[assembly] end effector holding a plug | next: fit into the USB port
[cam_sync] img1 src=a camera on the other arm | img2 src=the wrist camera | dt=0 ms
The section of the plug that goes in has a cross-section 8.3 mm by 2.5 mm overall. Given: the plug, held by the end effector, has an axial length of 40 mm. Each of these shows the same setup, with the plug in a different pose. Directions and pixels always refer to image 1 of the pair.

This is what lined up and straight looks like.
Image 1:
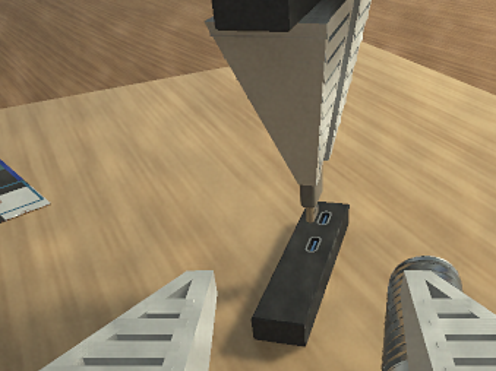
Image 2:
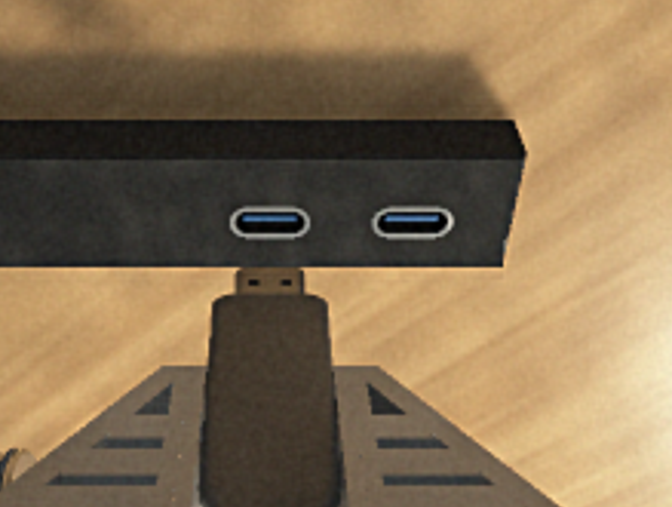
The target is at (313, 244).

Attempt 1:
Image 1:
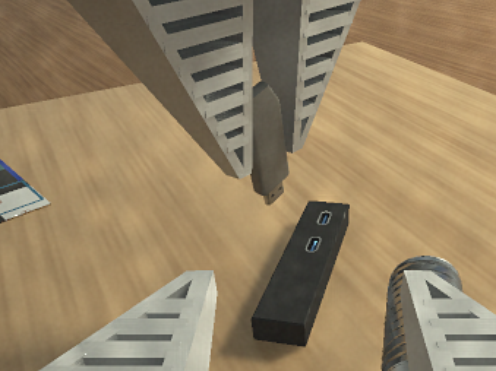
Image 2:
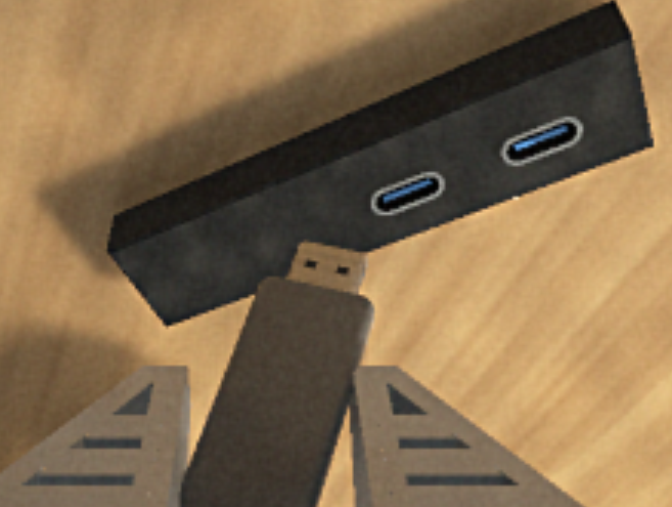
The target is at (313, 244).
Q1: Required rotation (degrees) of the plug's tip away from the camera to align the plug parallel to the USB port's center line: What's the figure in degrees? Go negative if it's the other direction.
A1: -19

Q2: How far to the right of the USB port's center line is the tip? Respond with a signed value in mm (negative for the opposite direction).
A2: -12.2
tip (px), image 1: (274, 197)
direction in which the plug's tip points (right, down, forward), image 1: [0.07, 0.51, 0.86]

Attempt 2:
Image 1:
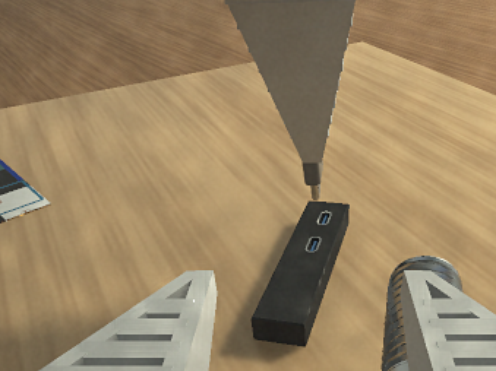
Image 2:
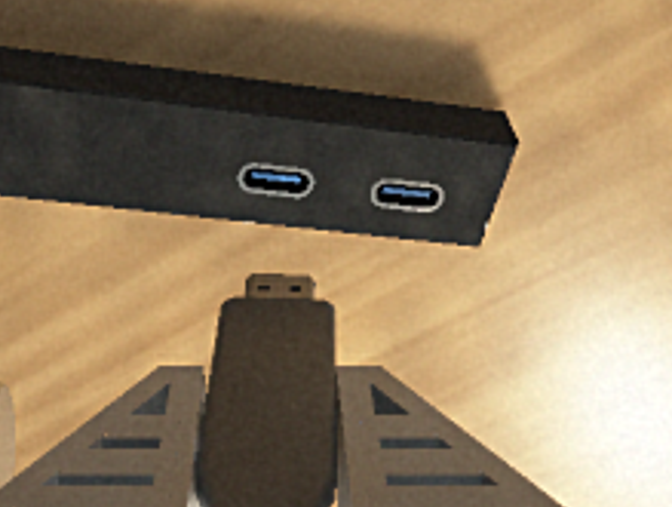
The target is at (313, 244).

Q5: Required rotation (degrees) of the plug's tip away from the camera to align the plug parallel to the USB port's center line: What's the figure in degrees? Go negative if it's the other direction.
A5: -5

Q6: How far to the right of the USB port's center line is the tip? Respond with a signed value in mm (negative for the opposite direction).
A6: 1.6
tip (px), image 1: (316, 193)
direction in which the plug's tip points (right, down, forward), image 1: [0.11, 0.70, 0.71]
